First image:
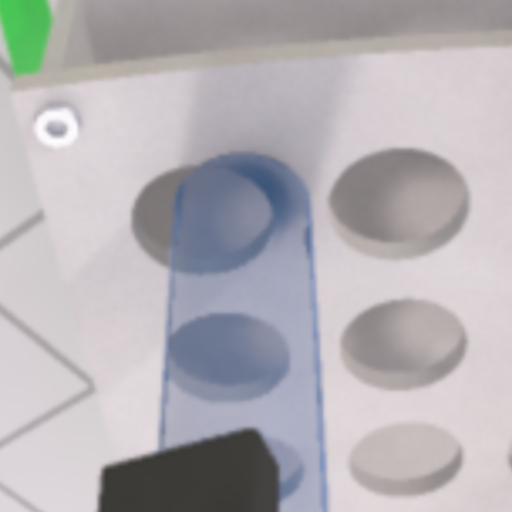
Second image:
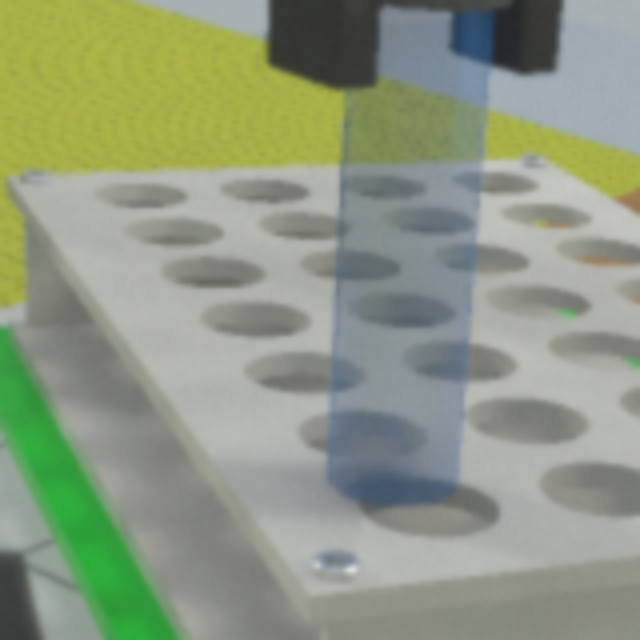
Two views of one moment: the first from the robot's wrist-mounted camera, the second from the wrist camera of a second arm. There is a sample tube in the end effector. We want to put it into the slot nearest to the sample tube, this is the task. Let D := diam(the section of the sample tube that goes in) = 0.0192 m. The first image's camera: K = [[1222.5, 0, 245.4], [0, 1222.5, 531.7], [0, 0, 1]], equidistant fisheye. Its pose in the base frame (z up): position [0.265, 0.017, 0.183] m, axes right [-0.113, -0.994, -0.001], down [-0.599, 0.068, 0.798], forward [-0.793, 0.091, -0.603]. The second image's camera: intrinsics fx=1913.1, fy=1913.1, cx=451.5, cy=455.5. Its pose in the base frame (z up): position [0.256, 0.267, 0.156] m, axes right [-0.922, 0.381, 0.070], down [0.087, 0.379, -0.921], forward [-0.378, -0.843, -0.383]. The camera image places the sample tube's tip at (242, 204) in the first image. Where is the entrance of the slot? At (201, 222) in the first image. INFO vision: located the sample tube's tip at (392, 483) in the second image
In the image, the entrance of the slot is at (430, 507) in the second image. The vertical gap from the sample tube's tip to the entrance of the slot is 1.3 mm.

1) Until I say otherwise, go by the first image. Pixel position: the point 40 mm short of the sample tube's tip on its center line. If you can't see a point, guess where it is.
(241, 411)

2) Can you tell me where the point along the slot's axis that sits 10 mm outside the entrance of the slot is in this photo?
(200, 266)

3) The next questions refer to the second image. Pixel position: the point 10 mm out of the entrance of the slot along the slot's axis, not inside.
(434, 443)

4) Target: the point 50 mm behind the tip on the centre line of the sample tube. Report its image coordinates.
(412, 147)

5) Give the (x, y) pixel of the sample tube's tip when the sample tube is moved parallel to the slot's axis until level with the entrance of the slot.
(391, 492)

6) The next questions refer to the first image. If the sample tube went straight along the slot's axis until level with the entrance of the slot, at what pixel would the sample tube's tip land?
(242, 198)

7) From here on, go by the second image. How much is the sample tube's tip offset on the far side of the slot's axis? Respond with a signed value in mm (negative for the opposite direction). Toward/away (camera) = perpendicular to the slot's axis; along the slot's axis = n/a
4.4
